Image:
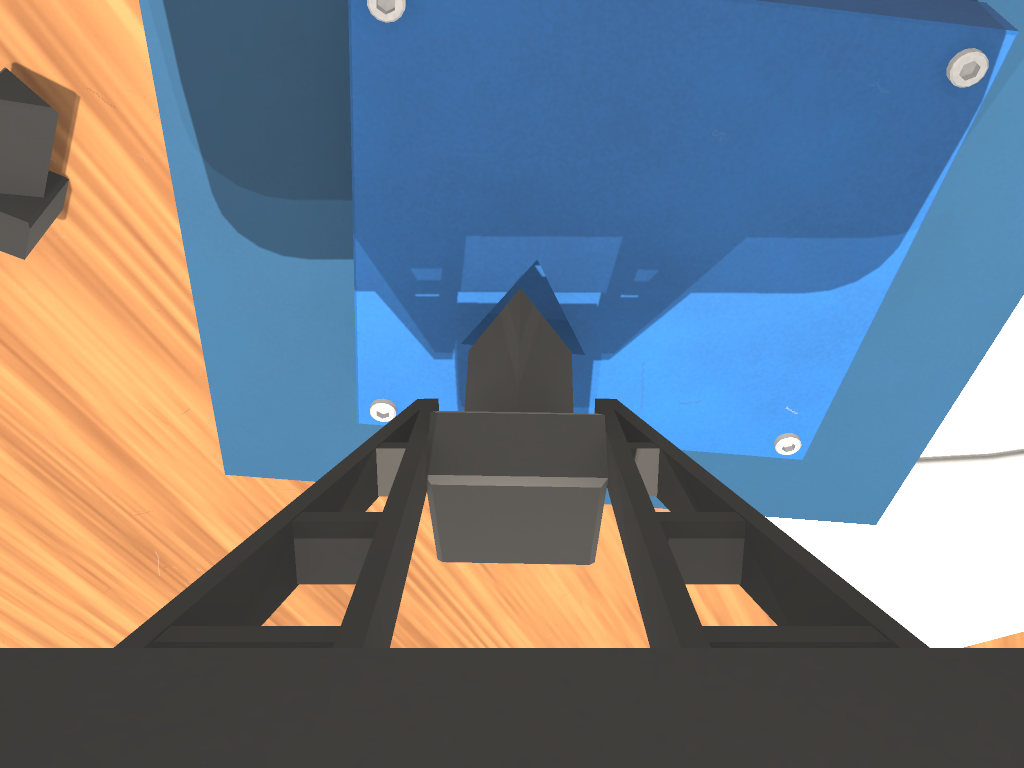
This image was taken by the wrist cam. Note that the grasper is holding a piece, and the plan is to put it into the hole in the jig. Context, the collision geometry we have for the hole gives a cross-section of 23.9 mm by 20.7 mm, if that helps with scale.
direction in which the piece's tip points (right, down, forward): [0.02, -0.78, 0.62]
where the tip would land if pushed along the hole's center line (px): (520, 320)
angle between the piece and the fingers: 36 degrees
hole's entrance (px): (527, 321)
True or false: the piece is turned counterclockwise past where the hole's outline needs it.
True
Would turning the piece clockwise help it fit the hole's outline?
Yes.
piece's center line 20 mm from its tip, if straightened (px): (520, 403)
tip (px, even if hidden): (520, 327)
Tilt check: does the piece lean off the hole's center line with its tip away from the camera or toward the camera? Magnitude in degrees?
toward, 9 degrees
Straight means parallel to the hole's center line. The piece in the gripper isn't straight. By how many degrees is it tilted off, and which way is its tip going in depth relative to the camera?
9°, tip toward the camera
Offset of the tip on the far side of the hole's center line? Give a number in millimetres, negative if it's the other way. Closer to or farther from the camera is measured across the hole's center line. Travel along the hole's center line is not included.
-0.1
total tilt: 9 degrees
